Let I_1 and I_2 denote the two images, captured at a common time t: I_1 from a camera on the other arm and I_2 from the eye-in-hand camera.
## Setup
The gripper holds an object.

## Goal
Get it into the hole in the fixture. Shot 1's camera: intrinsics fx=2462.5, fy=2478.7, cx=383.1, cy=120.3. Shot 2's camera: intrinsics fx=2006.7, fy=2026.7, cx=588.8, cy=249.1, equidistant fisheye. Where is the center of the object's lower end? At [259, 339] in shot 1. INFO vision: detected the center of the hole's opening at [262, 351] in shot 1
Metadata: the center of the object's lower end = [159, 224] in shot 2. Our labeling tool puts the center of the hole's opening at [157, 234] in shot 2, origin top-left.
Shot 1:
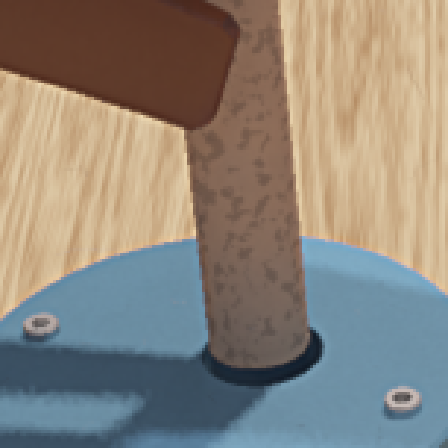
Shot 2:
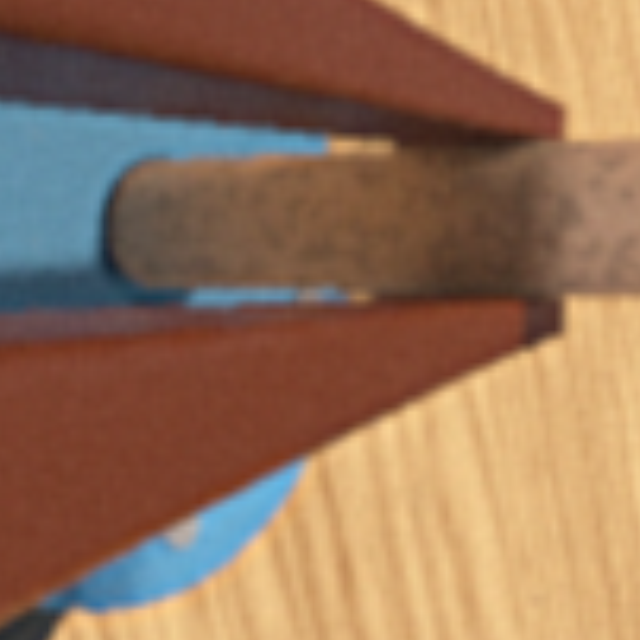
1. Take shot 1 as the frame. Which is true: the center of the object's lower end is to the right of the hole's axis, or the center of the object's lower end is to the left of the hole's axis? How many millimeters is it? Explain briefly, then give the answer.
Tip at [259, 339], hole at [262, 351]
Gap along the axis ≈ 1.1 mm
Pushed straight in, it lands at [260, 346]
Its miss has a component of 2.2 px to the left
Scale that way ≈ 7.65 px/mm
Offset = 2.2 / 7.65 = 0.3 mm
Answer: Left, 0.3 mm

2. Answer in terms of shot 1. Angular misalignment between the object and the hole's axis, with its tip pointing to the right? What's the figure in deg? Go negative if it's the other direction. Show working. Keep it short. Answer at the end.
Tip at [259, 339]
30 mm back along its center line: [238, 138]
If it were straight, that would be at [238, 138]
The difference has a component of 0.0 px to the left
At about 8.0 px/mm, that's 0.0 / 8.0 = 0.0 mm
Its back end leans asin(0.0 / 30) = 0° that way
Answer: 0

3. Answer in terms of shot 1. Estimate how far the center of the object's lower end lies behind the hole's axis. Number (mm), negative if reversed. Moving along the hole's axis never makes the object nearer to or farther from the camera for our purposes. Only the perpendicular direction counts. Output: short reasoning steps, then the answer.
Shot 1: tip at [259, 339], hole at [262, 351]
Shot 2: tip at [159, 224], hole at [157, 234]
Let g be the gap along the axis, d the offset away from shot 1's camera, and s the offset to the right in shot 1
s ≈ -0.3 mm
In shot 1 it looks 1.5 mm out along the axis: 0.83 g + 0.55 d = 1.5
In shot 2 it looks -1.0 mm across the axis (down is positive): -0.93 d - 0.36 s = -1.0
Solving: g = 1.0 mm, d = 1.2 mm
Answer: +1.2
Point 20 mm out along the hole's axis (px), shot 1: [249, 219]
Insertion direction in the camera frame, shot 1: [0.06, 0.88, 0.48]
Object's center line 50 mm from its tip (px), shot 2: [530, 219]
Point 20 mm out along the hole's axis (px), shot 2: [289, 232]
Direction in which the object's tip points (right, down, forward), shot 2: [-0.79, 0.00, 0.61]
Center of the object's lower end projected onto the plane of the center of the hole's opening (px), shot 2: [152, 224]
